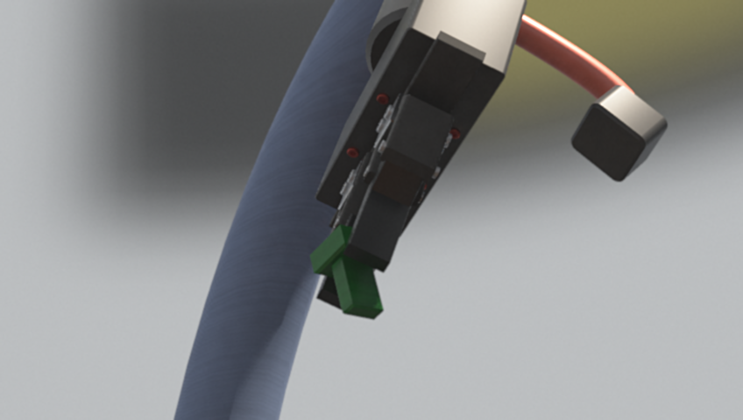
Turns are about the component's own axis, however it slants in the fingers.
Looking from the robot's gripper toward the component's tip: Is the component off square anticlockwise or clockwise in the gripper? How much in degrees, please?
anticlockwise, 14 degrees
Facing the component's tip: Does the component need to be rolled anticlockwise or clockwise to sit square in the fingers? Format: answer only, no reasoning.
anticlockwise
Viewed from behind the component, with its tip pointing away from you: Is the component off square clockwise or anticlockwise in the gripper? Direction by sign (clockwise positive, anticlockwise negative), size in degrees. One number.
-14
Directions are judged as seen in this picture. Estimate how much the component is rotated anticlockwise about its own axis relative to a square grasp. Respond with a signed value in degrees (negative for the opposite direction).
-14
